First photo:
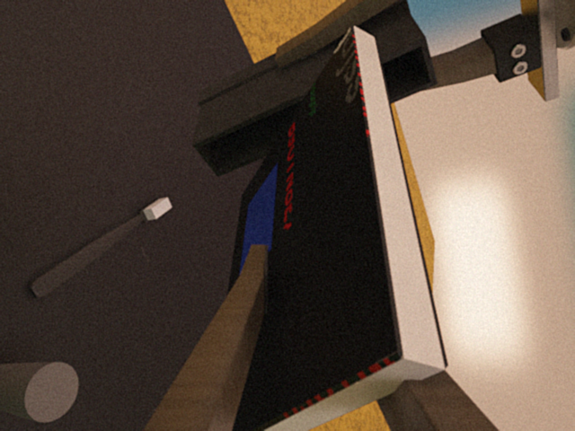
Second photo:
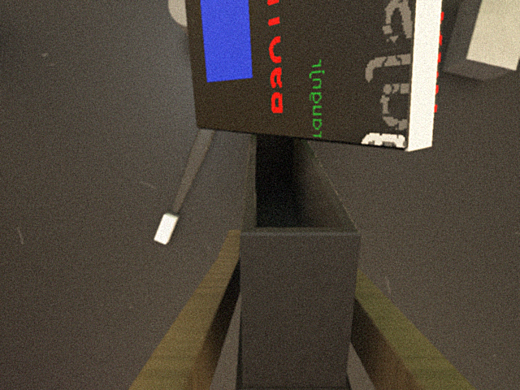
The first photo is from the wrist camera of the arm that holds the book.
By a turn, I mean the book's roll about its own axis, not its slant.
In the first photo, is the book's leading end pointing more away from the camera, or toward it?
Away
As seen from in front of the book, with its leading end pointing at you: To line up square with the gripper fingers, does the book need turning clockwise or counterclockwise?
Clockwise
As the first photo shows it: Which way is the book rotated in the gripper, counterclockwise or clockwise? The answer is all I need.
Clockwise
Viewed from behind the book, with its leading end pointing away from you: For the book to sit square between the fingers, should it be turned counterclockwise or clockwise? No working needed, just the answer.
Counterclockwise
